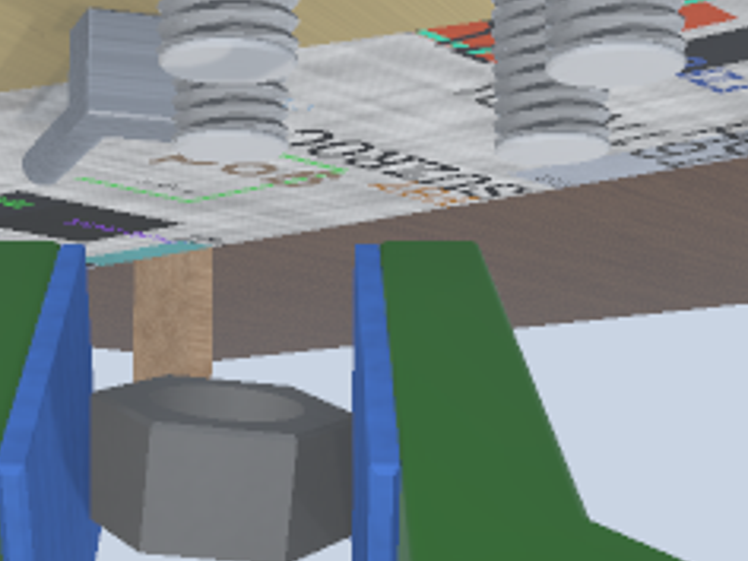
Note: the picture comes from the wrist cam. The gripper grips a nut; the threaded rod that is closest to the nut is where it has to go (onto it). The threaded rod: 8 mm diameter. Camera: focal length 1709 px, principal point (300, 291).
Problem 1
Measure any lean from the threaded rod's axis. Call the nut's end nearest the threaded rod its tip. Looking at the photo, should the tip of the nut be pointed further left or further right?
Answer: It should be pointed further left.

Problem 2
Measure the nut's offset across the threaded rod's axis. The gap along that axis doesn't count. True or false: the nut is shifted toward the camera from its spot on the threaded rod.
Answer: False

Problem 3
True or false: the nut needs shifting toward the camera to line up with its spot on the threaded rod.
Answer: True

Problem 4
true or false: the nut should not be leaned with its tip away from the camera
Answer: false

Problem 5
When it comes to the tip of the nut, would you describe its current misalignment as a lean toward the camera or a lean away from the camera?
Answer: Toward

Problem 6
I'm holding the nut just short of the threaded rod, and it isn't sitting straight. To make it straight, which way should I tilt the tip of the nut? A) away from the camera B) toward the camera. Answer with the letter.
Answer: A
